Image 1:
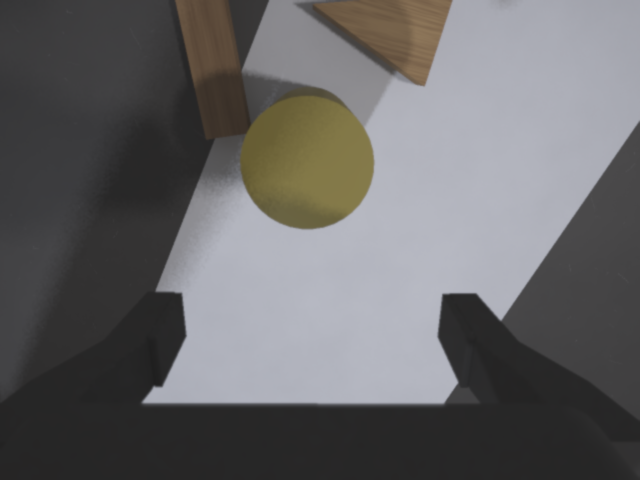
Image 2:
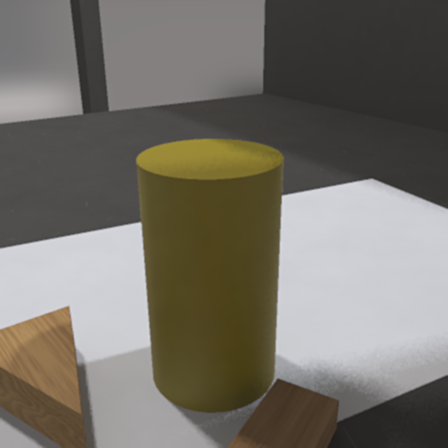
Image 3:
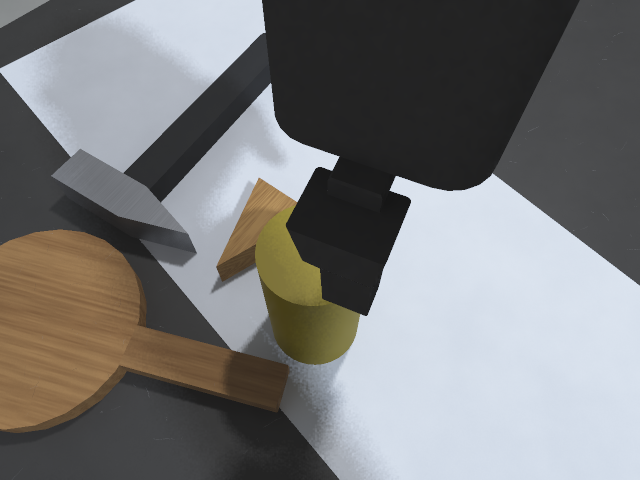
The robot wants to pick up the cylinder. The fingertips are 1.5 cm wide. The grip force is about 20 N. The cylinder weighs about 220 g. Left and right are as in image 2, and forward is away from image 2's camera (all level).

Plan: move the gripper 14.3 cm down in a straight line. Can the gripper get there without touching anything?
No.
